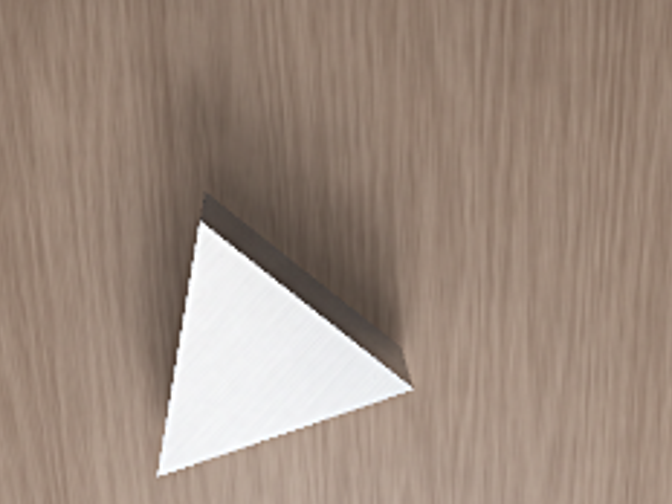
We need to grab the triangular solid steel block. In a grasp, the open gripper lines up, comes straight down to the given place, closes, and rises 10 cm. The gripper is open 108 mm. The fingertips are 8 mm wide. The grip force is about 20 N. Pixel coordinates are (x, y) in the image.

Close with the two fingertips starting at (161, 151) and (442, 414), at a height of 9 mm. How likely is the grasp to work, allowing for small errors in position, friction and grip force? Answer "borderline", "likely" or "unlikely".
borderline
